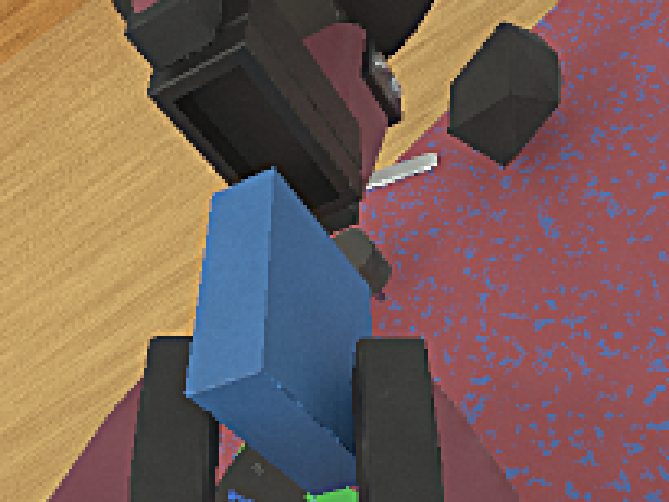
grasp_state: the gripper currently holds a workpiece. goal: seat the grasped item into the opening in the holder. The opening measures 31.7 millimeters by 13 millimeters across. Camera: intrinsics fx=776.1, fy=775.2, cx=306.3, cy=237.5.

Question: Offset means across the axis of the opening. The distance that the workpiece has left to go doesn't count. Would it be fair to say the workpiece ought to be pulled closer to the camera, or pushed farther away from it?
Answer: pulled
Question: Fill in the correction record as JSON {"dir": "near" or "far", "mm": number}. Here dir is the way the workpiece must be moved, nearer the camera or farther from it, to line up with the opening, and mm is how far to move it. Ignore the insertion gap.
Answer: {"dir": "near", "mm": 1.8}
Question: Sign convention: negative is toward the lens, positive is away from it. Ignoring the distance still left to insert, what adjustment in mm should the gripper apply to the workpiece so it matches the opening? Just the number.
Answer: -1.8
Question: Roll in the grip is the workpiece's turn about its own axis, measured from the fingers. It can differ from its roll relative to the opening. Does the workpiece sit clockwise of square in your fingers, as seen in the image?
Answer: No
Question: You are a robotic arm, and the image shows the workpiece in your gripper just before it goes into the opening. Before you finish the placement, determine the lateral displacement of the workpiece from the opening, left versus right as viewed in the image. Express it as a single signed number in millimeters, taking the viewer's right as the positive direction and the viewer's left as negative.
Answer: +6.0 mm
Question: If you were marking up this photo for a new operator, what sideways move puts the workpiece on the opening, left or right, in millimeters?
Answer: Left, 6.0 mm
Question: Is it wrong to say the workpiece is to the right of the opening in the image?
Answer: No
